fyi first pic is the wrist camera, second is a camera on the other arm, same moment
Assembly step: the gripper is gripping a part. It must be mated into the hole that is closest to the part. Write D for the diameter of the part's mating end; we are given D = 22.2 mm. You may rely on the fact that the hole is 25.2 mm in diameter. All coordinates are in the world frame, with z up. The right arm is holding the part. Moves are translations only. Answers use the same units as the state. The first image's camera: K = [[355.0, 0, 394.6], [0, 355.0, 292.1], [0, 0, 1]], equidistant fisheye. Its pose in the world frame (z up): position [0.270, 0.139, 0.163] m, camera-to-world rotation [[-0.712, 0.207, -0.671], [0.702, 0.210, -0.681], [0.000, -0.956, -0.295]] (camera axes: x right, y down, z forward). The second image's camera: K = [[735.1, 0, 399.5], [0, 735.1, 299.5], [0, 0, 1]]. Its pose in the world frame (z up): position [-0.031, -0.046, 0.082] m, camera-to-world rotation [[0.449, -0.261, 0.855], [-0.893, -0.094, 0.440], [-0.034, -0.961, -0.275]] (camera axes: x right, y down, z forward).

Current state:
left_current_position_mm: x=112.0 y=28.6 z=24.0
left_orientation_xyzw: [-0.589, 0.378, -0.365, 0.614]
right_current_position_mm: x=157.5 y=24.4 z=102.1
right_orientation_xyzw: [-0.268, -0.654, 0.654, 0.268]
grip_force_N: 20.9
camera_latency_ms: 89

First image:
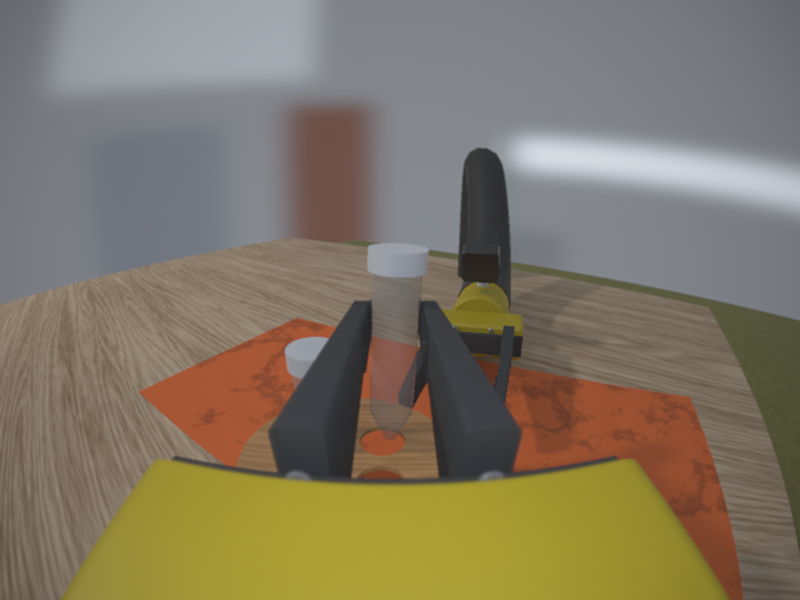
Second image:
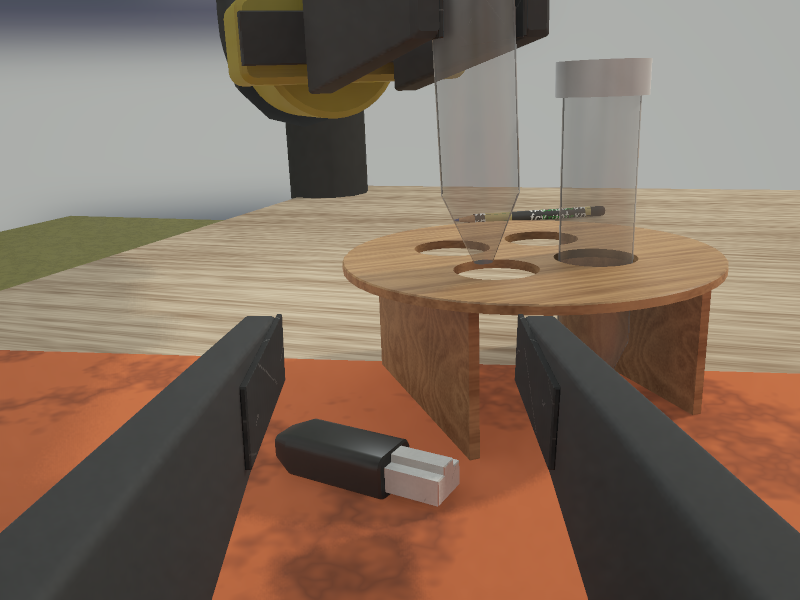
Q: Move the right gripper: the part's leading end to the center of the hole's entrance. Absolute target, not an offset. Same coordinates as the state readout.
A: x=160.5 y=21.5 z=99.5
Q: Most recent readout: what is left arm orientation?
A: [-0.589, 0.378, -0.365, 0.614]
